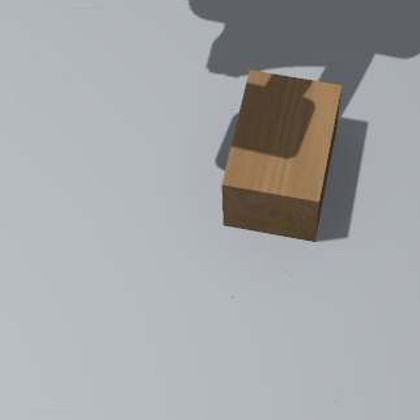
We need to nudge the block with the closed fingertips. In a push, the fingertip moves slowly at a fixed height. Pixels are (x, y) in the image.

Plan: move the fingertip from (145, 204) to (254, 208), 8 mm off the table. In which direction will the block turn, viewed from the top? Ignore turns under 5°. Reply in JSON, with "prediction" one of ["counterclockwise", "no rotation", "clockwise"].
{"prediction": "counterclockwise"}
